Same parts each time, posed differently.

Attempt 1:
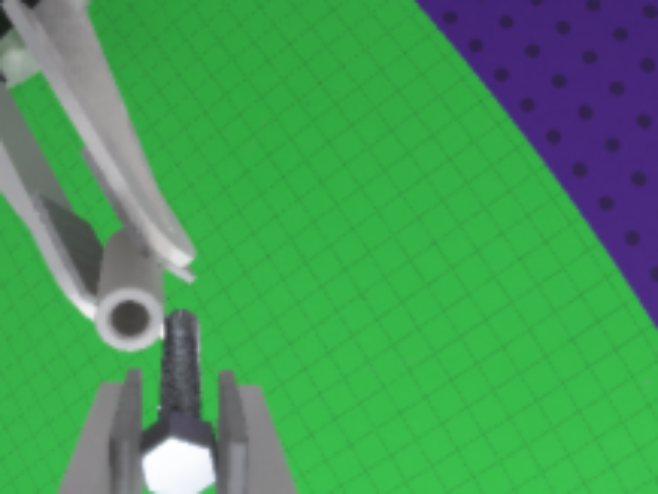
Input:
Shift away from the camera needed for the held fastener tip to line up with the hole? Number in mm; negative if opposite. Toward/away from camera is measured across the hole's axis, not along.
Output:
-0.6
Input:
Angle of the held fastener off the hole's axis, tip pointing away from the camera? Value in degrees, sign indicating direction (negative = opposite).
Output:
-2

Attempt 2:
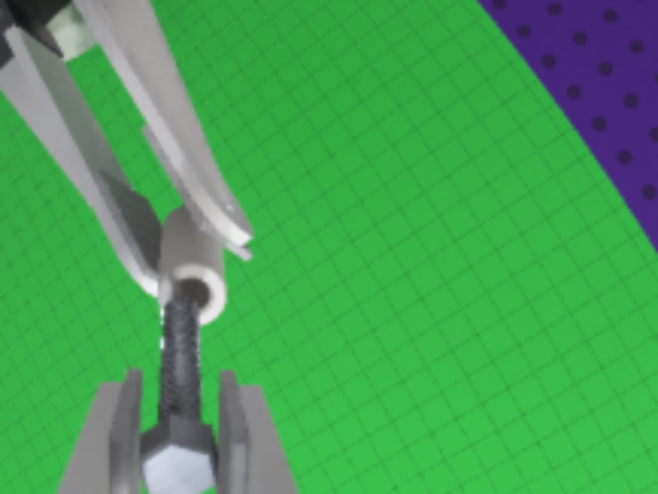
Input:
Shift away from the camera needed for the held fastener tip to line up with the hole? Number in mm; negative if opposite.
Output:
0.2
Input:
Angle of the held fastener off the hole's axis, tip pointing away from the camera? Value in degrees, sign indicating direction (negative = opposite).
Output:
-4

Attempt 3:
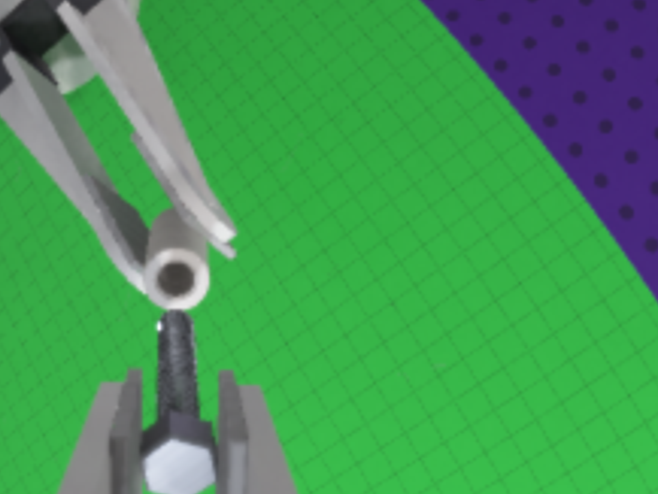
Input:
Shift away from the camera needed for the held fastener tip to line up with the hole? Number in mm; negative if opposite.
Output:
-4.6
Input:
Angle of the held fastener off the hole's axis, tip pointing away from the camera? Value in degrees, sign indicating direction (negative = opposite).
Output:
-6

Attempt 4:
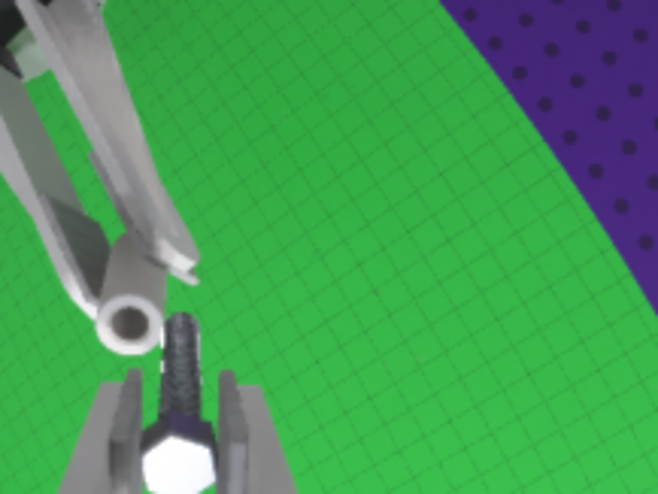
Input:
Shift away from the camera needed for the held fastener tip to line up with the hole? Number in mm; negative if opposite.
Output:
2.7
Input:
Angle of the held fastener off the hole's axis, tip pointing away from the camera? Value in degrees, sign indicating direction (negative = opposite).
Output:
1

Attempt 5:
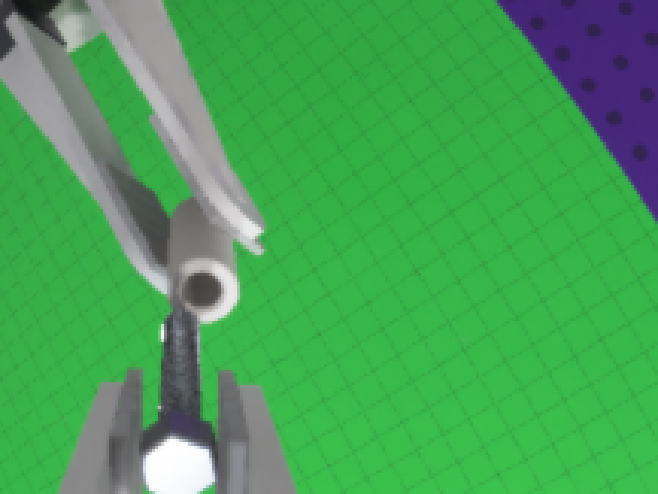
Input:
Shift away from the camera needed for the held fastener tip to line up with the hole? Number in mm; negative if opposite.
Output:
-7.6
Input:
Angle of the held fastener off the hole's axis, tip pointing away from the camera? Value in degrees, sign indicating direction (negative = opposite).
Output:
0
